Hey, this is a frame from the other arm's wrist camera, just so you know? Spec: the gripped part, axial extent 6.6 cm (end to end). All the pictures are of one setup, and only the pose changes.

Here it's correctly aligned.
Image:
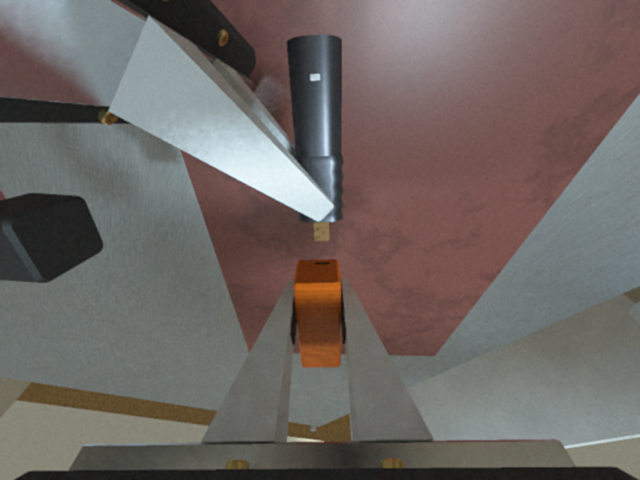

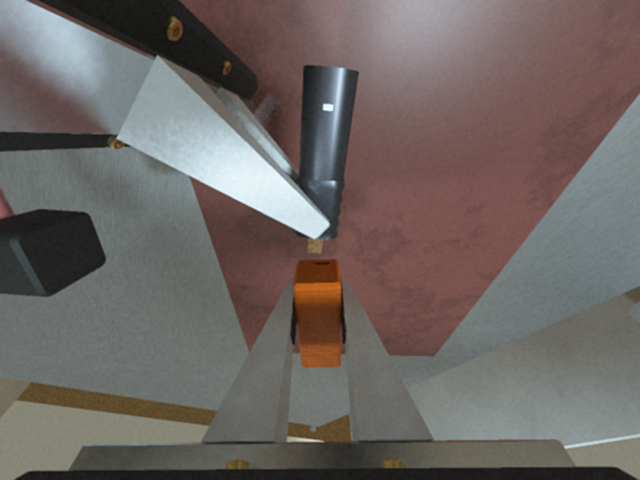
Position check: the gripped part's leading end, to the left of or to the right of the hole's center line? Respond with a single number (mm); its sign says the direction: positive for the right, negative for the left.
-3.5

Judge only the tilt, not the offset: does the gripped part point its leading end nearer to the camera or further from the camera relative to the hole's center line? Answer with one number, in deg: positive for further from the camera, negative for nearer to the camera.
6
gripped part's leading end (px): (314, 252)
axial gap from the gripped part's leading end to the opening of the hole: 4.8 mm

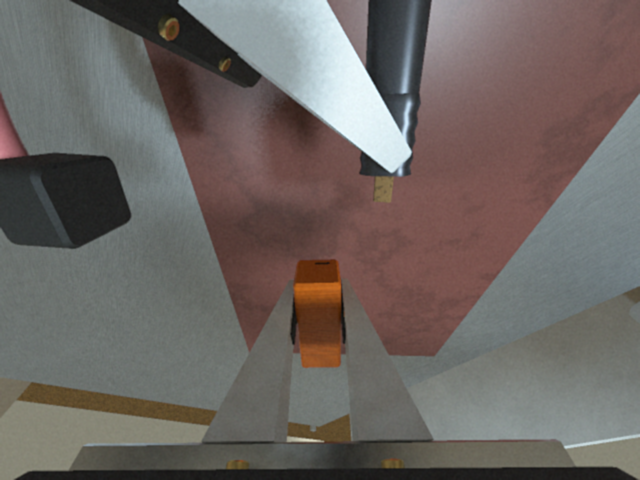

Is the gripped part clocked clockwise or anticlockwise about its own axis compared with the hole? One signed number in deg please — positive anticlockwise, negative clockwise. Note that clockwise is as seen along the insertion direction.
-14

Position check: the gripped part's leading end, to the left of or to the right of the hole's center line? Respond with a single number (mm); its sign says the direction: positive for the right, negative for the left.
23.8

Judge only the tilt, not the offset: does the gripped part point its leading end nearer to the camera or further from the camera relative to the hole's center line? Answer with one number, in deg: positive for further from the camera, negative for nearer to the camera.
1
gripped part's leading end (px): (382, 201)
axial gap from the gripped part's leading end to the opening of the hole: 28.4 mm

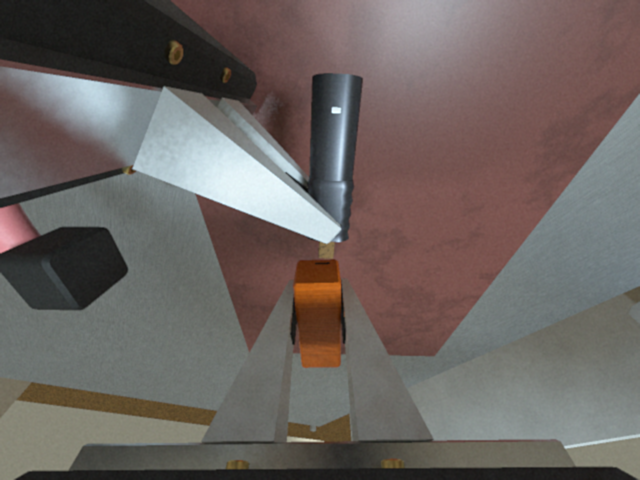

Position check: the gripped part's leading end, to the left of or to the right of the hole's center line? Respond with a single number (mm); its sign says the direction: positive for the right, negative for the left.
1.6

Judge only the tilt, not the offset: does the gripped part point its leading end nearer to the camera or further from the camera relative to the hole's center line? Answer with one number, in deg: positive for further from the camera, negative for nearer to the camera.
-2
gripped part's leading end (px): (325, 257)
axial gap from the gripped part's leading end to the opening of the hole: 2.9 mm

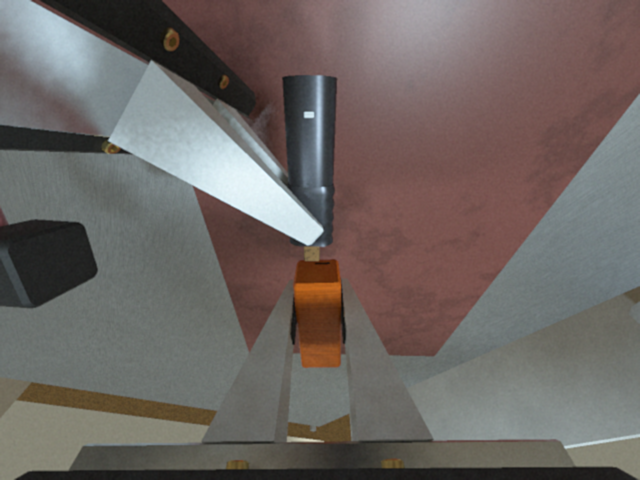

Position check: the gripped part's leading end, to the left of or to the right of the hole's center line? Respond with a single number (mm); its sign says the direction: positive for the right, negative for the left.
-4.7

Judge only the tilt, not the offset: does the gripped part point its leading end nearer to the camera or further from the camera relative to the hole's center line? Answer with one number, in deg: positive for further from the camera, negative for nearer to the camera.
3
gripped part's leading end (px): (311, 260)
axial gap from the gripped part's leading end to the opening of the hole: 2.3 mm

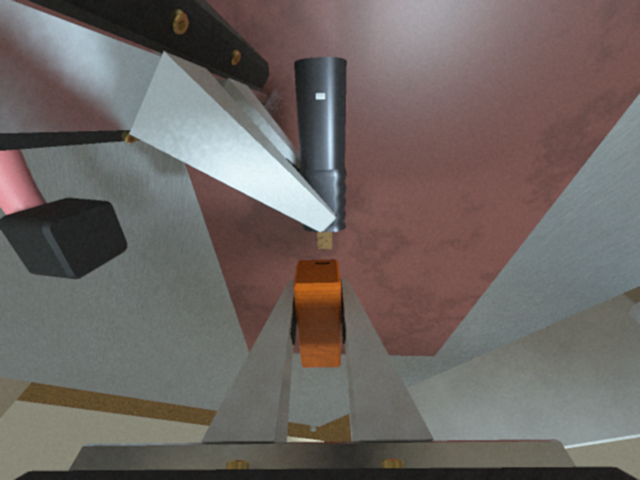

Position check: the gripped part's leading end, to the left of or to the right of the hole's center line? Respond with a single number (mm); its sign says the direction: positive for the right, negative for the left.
1.2

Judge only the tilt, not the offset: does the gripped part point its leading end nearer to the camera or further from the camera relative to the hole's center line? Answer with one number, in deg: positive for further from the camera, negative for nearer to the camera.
0
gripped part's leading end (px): (324, 248)
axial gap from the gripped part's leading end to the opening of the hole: 6.9 mm

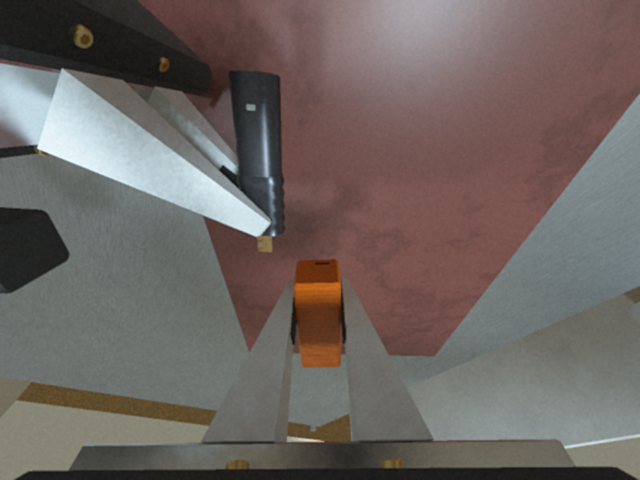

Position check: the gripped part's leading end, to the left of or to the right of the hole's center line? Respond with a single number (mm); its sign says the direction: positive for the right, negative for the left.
-25.0

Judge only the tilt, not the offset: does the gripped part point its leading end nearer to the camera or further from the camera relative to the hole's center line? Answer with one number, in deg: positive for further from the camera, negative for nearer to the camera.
1
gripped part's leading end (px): (265, 251)
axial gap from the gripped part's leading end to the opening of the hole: 5.1 mm

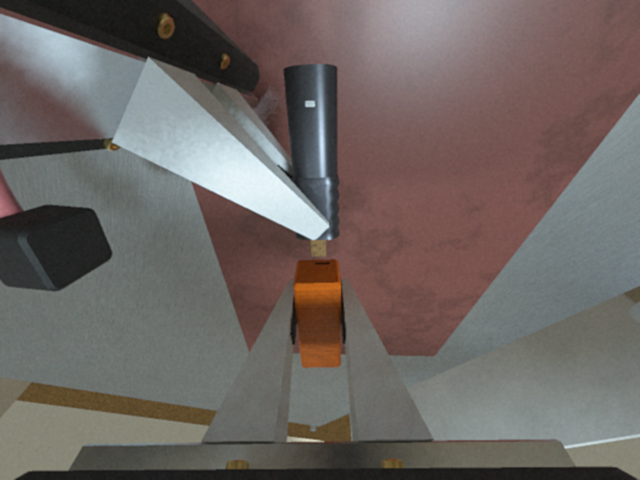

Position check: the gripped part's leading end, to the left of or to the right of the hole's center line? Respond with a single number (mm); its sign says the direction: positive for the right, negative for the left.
-1.6

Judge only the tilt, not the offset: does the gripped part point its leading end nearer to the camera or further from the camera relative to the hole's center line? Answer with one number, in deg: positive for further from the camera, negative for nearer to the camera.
0
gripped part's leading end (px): (318, 255)
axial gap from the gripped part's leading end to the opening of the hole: 4.8 mm
